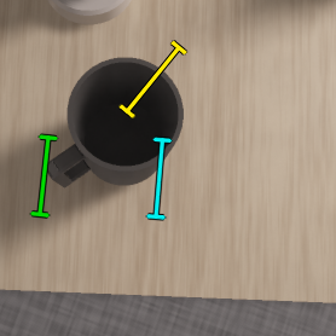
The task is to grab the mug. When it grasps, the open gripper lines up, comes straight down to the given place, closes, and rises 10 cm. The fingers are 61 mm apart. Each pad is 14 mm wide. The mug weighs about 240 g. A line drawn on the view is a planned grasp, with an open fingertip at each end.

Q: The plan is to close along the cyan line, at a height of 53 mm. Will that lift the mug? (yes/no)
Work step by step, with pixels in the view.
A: Open fingertips: [155, 216] and [162, 140]
Way in: a finger hits the mug at [182, 117].
Answer: no
